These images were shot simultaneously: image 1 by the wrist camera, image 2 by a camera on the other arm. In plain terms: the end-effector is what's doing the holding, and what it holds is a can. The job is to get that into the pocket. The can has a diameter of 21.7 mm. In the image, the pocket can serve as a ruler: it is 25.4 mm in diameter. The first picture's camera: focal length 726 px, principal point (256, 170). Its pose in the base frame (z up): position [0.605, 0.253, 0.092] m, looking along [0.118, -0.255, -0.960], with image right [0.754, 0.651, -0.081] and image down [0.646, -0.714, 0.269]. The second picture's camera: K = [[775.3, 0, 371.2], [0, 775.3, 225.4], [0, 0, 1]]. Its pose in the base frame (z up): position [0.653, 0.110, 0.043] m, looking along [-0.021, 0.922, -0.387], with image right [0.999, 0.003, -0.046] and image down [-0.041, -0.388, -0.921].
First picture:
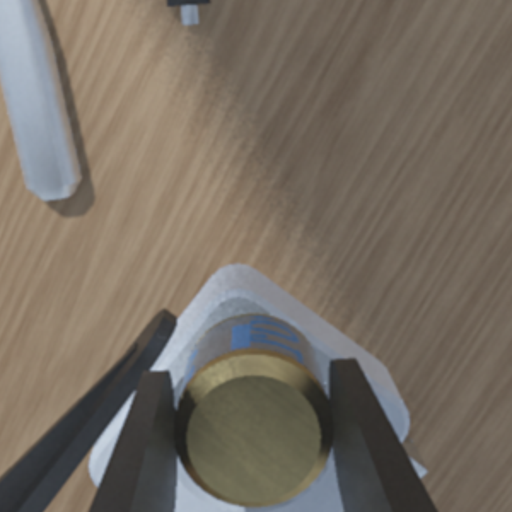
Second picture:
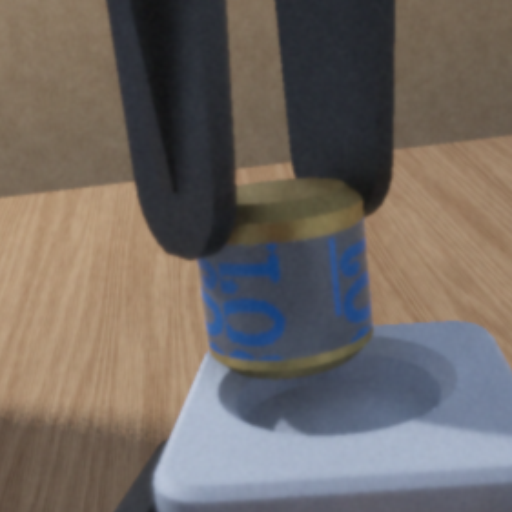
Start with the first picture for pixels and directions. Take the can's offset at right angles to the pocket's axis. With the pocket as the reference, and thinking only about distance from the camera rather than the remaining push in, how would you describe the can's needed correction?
Further from the camera
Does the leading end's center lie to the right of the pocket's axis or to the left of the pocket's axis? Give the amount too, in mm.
right, 0.9 mm
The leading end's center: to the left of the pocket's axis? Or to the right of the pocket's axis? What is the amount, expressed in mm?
right, 0.9 mm
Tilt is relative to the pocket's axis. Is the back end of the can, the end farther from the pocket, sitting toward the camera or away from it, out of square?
Toward the camera
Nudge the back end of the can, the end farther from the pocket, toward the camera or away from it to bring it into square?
Away from it
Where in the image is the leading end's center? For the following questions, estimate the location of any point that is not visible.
(252, 374)
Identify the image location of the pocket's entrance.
(250, 431)
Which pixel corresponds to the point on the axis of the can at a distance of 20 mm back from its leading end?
(253, 432)
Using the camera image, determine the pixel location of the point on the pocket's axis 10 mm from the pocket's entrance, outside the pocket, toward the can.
(252, 463)
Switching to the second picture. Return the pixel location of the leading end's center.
(293, 352)
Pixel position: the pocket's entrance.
(338, 378)
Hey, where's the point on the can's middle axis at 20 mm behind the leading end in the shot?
(277, 205)
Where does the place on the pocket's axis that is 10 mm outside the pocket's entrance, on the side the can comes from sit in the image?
(333, 301)
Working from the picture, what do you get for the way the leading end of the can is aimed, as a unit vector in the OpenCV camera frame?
[0.08, 0.97, 0.21]
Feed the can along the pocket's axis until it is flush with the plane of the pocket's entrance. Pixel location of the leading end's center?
(294, 355)
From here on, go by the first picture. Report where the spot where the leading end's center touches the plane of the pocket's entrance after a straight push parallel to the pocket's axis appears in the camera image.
(252, 373)
